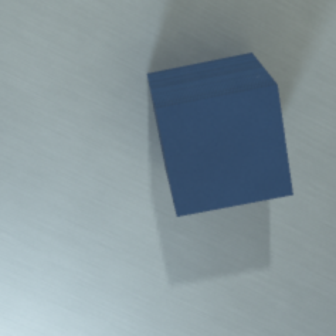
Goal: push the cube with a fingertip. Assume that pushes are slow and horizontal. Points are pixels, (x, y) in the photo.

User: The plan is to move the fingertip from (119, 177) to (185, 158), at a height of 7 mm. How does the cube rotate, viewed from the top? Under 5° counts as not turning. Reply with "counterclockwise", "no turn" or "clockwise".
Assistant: counterclockwise
